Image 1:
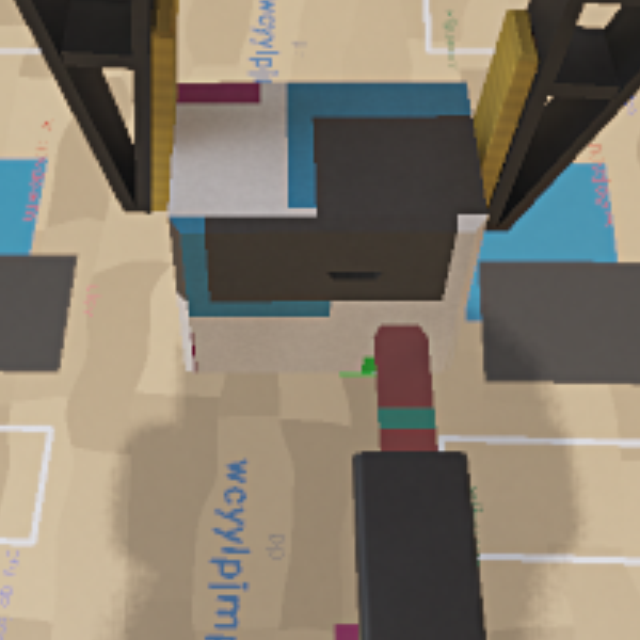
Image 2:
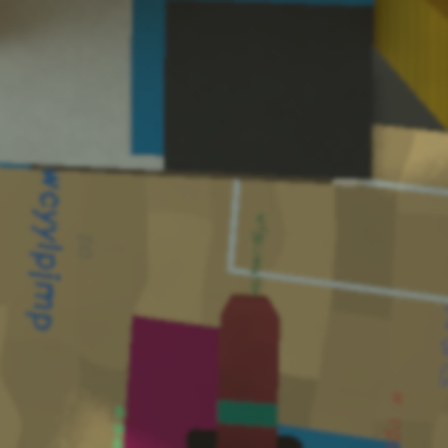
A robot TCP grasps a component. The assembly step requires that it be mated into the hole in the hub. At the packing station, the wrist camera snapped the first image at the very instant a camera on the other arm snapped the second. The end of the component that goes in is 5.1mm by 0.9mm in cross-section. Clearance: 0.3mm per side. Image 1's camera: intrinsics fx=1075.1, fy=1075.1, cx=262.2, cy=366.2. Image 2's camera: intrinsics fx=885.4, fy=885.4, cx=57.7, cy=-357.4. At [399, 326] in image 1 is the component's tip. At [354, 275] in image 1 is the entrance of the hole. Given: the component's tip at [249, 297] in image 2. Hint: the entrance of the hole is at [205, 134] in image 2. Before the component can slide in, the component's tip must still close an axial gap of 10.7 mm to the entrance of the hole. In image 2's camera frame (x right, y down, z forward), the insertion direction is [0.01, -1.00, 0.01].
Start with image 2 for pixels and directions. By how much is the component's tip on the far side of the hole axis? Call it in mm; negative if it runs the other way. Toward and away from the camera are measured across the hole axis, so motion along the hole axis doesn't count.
-4.9
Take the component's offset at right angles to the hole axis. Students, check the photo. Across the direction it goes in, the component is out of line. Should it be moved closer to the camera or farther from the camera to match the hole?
Farther
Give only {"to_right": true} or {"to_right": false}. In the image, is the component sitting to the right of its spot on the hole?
{"to_right": true}
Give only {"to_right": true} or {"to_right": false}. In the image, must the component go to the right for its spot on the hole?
{"to_right": false}
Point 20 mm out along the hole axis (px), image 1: [365, 441]
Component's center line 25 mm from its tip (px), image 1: [418, 582]
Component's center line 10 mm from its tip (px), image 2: [246, 408]
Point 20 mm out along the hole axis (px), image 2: [202, 355]
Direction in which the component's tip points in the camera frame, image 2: [0.01, -1.00, -0.07]
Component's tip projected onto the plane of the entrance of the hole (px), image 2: [250, 171]
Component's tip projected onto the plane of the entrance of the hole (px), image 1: [391, 241]
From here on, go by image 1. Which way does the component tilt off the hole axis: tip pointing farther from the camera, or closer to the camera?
Closer
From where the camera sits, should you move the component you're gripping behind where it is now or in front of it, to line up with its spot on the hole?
Behind
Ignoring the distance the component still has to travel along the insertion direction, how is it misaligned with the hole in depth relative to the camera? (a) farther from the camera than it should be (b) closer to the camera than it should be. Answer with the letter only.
b
